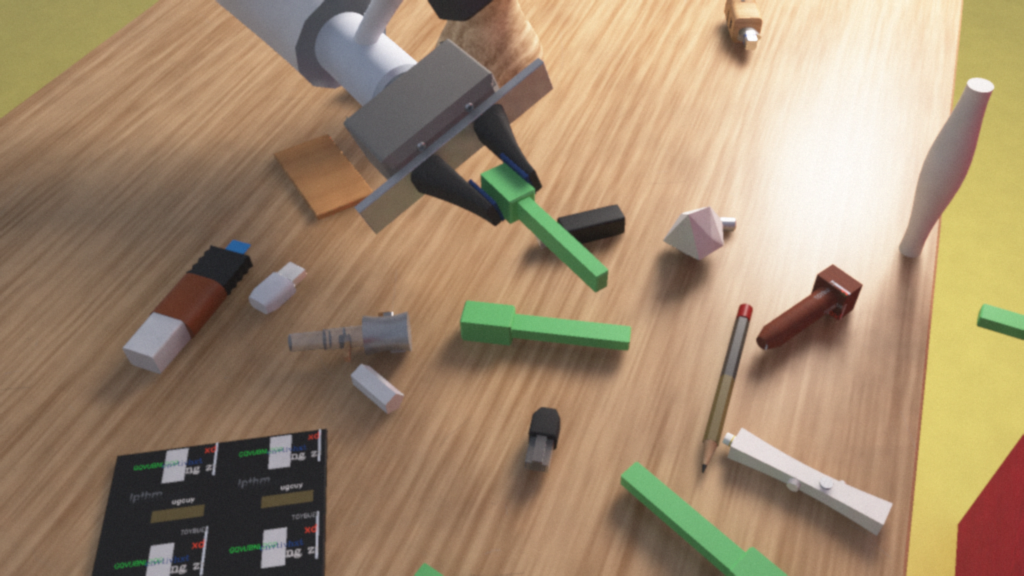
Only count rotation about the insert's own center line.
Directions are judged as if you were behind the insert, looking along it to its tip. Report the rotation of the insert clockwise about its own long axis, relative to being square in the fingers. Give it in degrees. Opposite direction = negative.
-20
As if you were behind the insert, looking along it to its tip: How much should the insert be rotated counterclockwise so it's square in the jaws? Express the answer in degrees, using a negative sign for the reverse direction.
-20
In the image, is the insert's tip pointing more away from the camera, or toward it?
Toward
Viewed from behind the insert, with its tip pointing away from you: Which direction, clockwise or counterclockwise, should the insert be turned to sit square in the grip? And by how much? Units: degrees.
Clockwise, 20°
